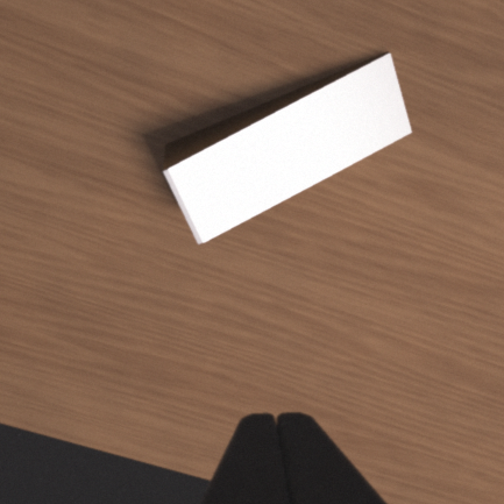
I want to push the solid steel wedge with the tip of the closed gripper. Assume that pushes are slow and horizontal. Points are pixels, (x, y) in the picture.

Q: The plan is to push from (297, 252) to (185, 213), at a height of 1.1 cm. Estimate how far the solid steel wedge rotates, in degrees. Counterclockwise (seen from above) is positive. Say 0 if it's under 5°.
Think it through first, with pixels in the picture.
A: In the picture, it goes mostly left.
The center of mass is at (259, 157).
The push's line passes below the center of mass.
Pushing left, below the center of mass, turns it clockwise.
Answer: -11
